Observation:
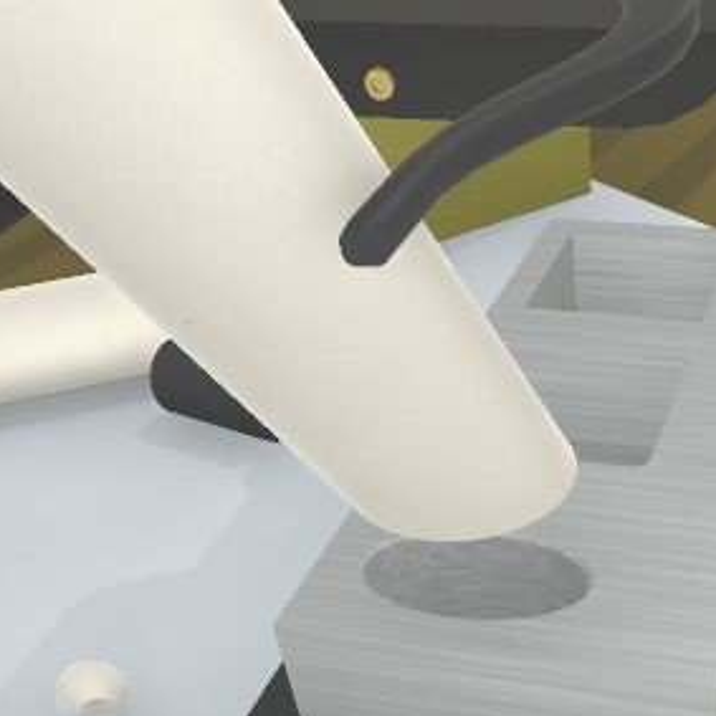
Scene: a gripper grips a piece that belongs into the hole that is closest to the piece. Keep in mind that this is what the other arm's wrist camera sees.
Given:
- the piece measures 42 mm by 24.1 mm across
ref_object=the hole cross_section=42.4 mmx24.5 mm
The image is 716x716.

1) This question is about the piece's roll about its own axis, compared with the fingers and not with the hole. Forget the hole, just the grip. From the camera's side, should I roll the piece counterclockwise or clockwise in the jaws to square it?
clockwise
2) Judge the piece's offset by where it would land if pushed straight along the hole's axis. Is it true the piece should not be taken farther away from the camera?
No
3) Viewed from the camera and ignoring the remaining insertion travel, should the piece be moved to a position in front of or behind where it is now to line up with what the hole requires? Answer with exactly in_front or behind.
behind
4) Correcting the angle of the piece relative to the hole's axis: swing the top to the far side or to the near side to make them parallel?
far side
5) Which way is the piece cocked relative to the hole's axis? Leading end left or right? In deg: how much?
right, 20°
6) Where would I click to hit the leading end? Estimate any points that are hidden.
[461, 477]
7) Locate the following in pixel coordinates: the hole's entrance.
[474, 571]
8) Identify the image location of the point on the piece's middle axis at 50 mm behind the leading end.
[302, 294]
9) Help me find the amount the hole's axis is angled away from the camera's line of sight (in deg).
53°
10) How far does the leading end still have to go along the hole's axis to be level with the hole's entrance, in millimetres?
21.4 mm
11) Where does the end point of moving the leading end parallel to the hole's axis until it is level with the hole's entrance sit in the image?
[475, 580]
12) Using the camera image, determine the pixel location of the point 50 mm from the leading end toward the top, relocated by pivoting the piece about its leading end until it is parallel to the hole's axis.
[416, 162]
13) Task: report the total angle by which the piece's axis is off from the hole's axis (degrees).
32°
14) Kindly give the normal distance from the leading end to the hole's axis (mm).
2.8 mm
